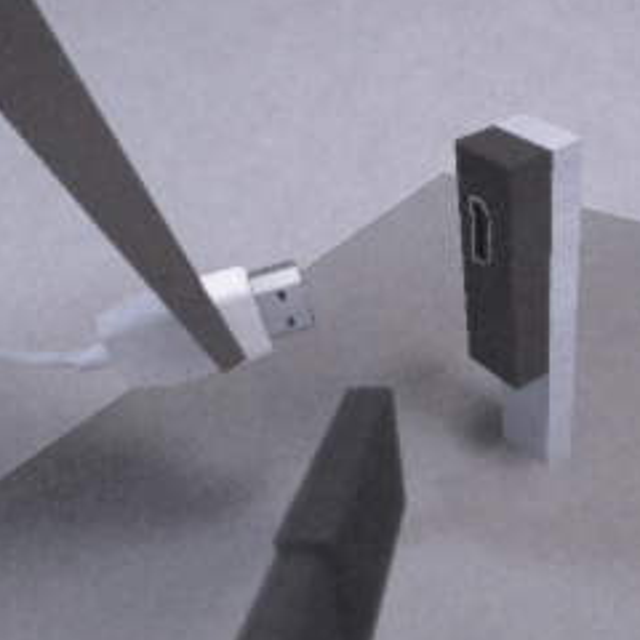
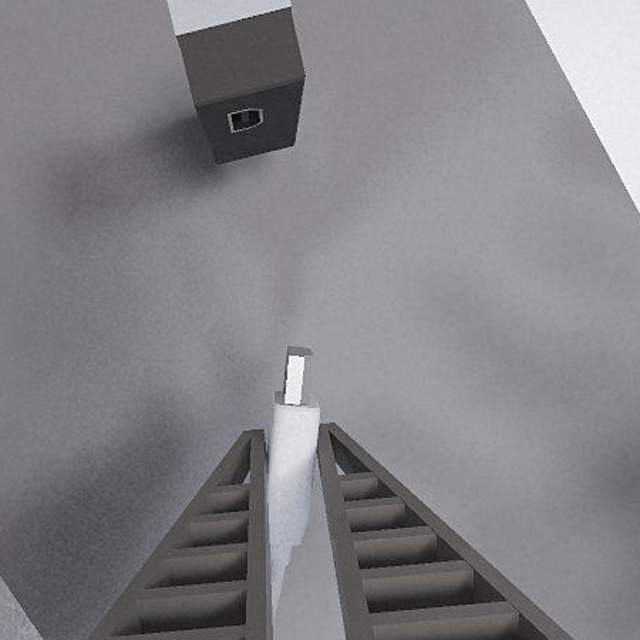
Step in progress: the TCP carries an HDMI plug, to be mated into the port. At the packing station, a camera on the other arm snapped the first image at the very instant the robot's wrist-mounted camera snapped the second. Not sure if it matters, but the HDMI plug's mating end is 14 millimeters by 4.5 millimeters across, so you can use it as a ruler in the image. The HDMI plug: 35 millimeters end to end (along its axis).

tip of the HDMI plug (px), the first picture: x=306, y=295
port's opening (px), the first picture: x=481, y=233
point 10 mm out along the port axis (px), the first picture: x=444, y=249
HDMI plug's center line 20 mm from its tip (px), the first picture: x=198, y=327
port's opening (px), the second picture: x=246, y=119
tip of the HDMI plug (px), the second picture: x=300, y=350
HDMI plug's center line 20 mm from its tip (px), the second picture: x=290, y=456
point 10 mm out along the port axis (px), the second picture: x=259, y=175
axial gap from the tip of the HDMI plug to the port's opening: 0.042 m
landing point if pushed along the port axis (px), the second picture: x=245, y=115
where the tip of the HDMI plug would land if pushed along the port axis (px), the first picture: x=480, y=219

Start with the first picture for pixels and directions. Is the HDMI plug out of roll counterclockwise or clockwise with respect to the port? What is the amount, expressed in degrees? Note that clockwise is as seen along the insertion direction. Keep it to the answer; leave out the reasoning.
0°

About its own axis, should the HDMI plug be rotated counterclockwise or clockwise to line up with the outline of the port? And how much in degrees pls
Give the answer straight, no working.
0°

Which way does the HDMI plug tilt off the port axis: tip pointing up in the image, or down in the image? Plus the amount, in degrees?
8° down

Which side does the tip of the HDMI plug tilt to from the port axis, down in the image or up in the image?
down

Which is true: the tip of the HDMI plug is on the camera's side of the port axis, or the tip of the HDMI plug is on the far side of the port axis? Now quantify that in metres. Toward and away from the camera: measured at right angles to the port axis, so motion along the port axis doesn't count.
0.002 m to the camera's side

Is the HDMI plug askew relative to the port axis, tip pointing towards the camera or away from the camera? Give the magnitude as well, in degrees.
18° towards

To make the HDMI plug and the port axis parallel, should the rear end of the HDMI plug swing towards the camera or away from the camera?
towards
